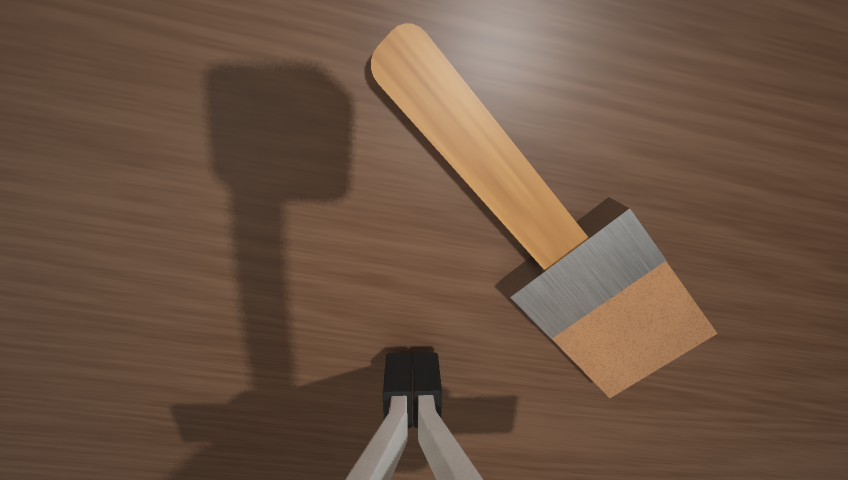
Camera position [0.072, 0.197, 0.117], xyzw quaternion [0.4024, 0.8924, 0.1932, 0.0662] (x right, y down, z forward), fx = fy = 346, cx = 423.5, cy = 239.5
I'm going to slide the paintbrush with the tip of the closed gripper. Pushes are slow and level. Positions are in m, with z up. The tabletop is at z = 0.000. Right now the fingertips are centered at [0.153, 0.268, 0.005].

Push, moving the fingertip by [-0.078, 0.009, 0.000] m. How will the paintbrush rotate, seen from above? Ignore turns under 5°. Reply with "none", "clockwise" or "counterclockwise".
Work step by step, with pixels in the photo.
The push goes from [412, 369] to [570, 255].
In the photo, it goes mostly right.
The center of mass is at [569, 259].
The push's line passes through the center of mass.
Pushing right, through the center of mass, slides it with almost no turn.
Answer: none

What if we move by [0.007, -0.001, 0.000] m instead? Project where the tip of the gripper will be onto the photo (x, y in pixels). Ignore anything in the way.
[398, 378]
